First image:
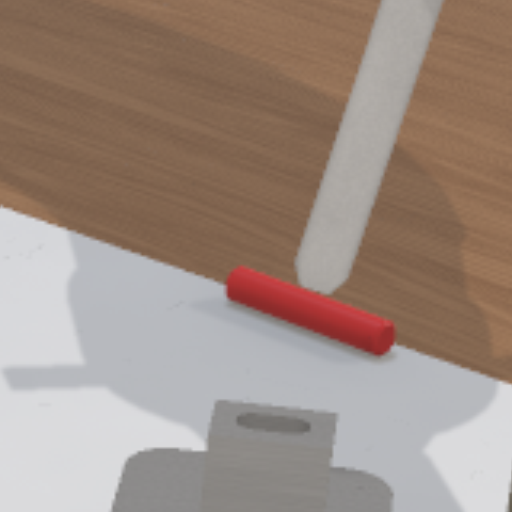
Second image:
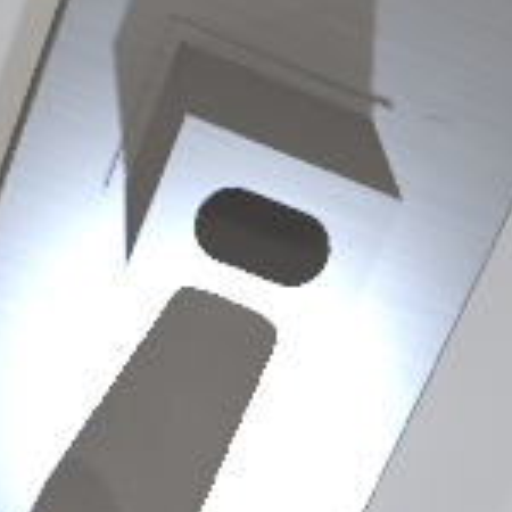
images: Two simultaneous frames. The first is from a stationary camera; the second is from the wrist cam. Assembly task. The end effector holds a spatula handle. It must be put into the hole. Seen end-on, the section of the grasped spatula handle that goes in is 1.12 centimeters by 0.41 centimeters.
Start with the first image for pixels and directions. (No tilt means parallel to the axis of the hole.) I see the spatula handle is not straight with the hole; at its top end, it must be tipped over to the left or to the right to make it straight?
It must be tipped to the left.

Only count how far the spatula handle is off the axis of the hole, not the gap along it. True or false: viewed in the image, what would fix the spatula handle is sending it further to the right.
False

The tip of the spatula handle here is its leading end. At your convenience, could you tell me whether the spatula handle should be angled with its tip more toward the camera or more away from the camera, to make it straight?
Toward

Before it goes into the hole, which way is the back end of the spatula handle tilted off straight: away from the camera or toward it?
The back end is tilted 2° toward the camera.

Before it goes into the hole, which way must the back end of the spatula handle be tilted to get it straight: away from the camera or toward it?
The back end must be tilted 2° away from the camera.
